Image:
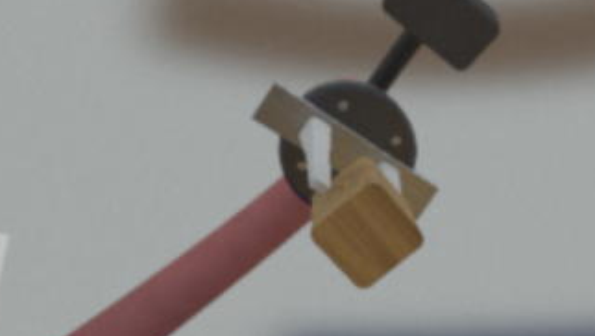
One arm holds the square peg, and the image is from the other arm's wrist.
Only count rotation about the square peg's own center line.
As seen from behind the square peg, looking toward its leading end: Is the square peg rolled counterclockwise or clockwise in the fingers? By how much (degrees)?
Counterclockwise, 17.4°
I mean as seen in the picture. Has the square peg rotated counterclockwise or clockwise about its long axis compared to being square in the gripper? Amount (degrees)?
Clockwise, 17.4°
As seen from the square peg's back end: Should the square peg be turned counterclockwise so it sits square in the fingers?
No
